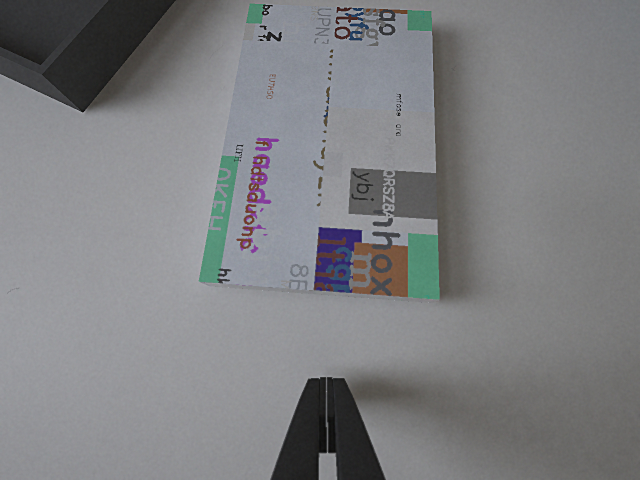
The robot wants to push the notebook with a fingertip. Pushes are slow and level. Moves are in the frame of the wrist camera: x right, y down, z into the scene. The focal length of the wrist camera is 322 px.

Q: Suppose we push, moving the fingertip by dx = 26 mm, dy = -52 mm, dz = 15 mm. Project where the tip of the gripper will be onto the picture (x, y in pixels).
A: [385, 257]

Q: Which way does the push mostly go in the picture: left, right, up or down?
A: up

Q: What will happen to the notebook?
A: It slides, and turns counterclockwise by about 10° (seen from above).

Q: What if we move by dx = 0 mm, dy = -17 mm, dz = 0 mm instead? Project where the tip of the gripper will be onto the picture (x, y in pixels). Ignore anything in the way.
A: [326, 346]

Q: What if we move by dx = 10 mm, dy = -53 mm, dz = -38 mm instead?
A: [364, 262]
